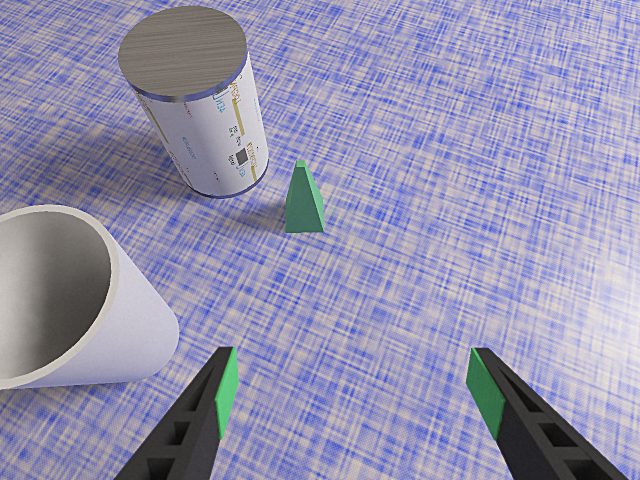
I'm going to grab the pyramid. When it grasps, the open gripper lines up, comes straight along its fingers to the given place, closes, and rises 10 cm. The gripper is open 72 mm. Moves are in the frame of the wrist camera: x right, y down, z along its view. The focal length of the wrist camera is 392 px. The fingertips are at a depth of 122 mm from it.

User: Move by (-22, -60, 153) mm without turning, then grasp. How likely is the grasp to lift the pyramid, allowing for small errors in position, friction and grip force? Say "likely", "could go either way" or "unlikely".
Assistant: could go either way
